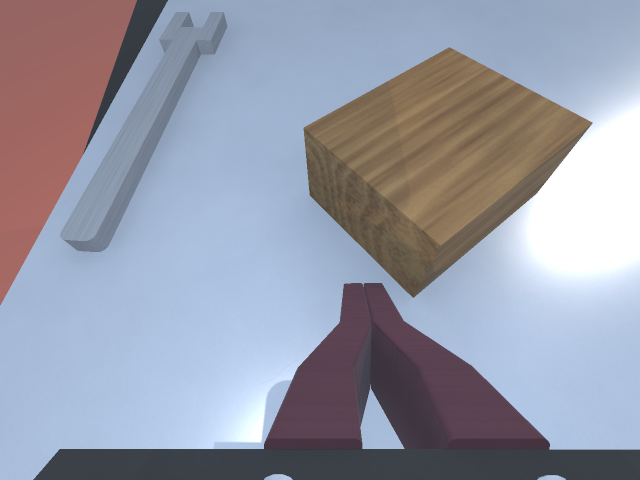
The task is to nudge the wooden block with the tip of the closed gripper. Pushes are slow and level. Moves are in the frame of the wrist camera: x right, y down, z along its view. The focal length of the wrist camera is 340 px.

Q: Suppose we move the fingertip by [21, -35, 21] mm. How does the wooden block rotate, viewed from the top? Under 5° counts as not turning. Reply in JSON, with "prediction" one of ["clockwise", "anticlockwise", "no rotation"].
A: {"prediction": "no rotation"}

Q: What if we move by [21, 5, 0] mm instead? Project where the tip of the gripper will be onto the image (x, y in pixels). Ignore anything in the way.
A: [428, 329]
